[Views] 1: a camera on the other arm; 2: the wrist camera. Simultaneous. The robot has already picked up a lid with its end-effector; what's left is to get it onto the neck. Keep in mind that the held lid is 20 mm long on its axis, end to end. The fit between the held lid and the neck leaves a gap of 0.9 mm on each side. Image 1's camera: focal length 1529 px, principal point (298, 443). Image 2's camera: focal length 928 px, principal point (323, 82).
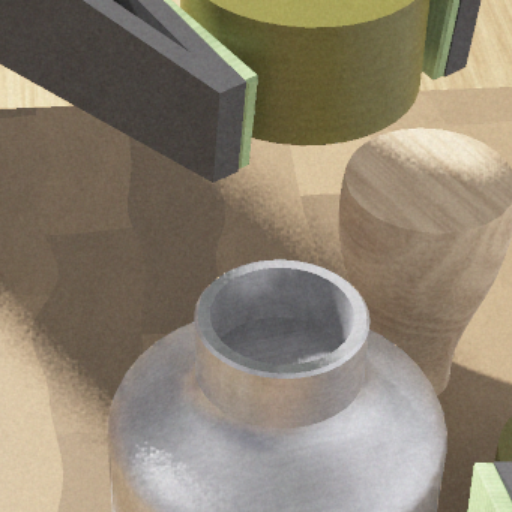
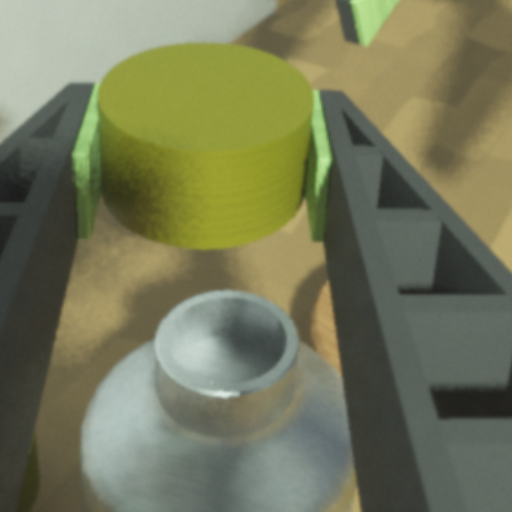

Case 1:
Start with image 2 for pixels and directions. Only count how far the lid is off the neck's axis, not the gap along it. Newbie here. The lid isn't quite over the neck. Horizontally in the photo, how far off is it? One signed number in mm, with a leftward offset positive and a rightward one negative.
+6 mm

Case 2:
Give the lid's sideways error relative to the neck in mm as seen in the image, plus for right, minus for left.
-6 mm
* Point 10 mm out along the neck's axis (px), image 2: (229, 303)
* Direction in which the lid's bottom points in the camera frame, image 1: [-0.04, 0.68, 0.73]
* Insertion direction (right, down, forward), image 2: [-0.09, 0.87, 0.49]
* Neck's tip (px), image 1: (282, 314)
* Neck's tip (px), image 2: (228, 338)
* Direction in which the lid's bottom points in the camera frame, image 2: [-0.09, 0.87, 0.49]
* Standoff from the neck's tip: 44 mm
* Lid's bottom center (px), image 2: (204, 184)
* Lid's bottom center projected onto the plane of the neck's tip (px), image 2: (200, 354)
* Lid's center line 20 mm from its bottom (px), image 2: (207, 93)
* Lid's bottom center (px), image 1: (301, 75)

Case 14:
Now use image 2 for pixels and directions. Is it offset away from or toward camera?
Toward

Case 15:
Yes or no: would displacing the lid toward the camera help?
No
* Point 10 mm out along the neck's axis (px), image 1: (284, 271)
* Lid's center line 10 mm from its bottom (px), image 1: (303, 19)
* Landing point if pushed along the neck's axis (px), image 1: (291, 287)

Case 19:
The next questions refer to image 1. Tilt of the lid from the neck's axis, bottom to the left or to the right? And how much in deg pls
0 degrees

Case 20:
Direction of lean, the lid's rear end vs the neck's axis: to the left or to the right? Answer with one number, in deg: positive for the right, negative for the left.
0
